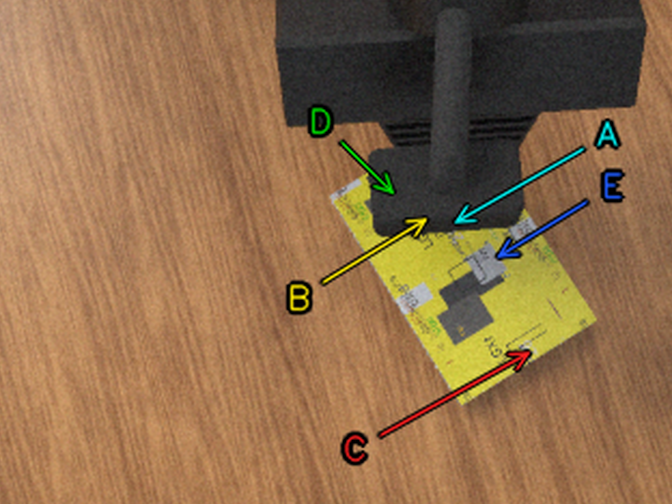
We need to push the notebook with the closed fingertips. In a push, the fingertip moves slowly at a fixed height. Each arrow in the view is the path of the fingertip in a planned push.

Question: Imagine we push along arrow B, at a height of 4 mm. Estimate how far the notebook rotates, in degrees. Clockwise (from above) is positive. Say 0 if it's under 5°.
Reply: 29
